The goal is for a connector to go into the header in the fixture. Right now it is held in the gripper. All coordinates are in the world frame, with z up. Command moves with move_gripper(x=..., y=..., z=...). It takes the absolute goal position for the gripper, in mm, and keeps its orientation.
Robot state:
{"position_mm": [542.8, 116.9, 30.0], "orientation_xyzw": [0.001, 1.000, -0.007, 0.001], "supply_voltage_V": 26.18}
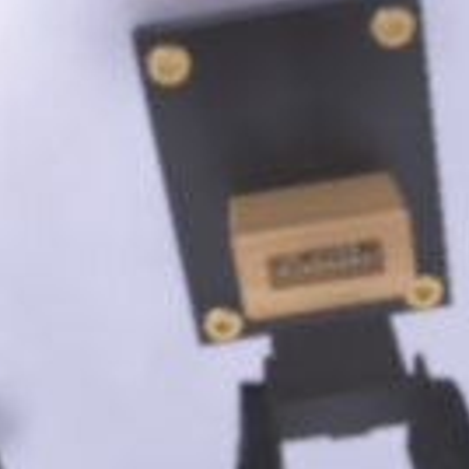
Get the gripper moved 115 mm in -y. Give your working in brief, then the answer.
Now at [542.8, 116.9, 30.0]
Move by [0.0, -115.0, 0.0]
x: 542.8 + 0.0 = 542.8
y: 116.9 - 115.0 = 1.9
z: 30.0 + 0.0 = 30.0
Answer: move_gripper(x=542.8, y=1.9, z=30.0)
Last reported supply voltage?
26.18 V
